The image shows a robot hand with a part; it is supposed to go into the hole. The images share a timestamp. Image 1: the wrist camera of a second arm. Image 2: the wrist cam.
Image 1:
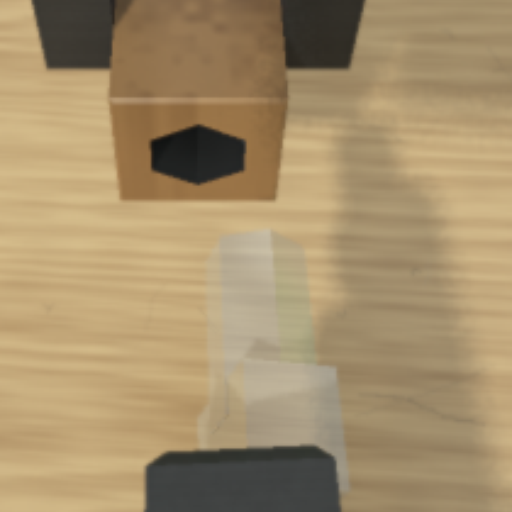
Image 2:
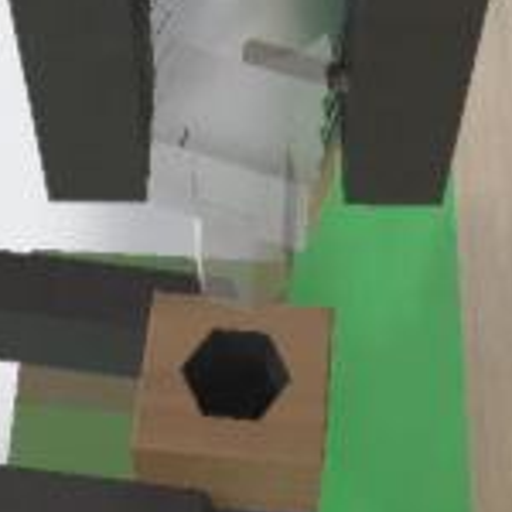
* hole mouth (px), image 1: x=198, y=156
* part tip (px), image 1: x=254, y=252
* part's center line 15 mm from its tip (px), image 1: x=264, y=408
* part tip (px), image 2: x=243, y=272
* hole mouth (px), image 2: x=235, y=373
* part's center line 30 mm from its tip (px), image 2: x=245, y=74
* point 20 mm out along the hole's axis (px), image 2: x=235, y=274
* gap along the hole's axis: 11.1 mm
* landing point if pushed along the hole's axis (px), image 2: x=242, y=326
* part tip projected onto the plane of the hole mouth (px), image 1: x=250, y=157
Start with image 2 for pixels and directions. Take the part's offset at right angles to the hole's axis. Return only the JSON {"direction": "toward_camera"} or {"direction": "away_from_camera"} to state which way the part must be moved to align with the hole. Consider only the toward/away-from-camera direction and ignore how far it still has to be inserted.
{"direction": "toward_camera"}
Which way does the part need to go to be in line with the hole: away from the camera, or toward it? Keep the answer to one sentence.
It needs to go toward the camera.
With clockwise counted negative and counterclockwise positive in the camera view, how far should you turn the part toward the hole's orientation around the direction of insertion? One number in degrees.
+15°
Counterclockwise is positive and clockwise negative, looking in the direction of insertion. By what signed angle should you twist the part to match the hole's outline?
+15°
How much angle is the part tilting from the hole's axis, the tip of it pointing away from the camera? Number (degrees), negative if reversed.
-1
